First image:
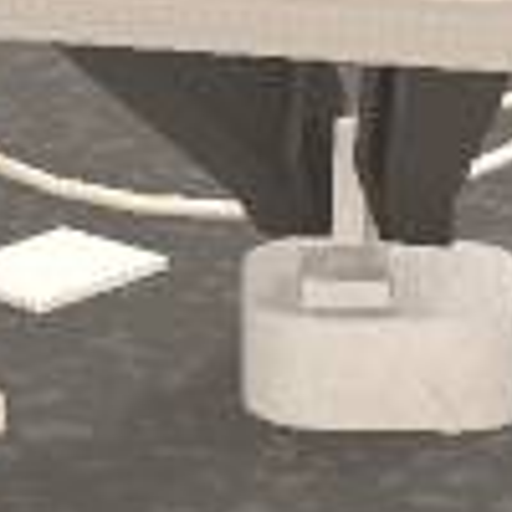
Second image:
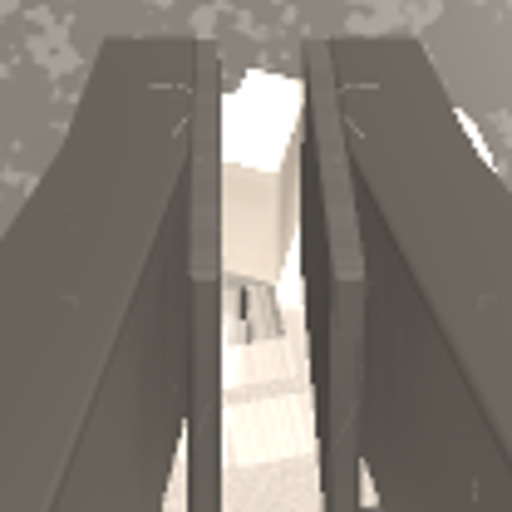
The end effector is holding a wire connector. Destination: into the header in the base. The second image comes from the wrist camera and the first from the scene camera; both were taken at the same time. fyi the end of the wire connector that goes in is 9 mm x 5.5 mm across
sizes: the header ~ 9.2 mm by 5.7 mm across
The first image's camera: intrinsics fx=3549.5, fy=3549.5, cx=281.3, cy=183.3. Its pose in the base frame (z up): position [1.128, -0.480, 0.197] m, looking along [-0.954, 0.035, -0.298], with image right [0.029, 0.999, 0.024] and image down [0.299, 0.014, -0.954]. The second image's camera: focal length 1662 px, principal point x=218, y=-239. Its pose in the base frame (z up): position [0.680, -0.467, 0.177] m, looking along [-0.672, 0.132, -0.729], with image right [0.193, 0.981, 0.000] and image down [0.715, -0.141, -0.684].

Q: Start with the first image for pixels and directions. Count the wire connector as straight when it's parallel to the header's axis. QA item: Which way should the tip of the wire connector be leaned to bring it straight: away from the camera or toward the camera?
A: The tip should be leaned 7° away from the camera.
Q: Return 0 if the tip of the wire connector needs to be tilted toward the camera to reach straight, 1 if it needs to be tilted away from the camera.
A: 1
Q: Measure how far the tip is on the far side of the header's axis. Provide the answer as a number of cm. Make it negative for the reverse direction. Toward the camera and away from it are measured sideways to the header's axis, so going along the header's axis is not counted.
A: 0.47
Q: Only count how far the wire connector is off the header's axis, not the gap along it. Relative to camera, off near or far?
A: Far
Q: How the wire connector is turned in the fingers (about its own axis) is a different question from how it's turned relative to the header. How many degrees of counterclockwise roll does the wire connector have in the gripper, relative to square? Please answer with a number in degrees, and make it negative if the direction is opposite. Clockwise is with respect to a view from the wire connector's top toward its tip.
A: -18
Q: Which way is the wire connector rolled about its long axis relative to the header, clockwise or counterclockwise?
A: clockwise
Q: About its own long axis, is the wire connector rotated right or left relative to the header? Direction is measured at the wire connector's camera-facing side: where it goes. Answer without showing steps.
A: left
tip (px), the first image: x=360, y=242
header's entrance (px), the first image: x=344, y=262
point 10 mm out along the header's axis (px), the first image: x=346, y=201
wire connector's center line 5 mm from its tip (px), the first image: x=361, y=210
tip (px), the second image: x=264, y=241
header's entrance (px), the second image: x=247, y=297
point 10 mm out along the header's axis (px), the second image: x=248, y=249
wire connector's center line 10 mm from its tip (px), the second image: x=263, y=180
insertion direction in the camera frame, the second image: [0.00, 0.68, 0.73]
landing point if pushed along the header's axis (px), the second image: x=264, y=250
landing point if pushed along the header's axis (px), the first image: x=360, y=253
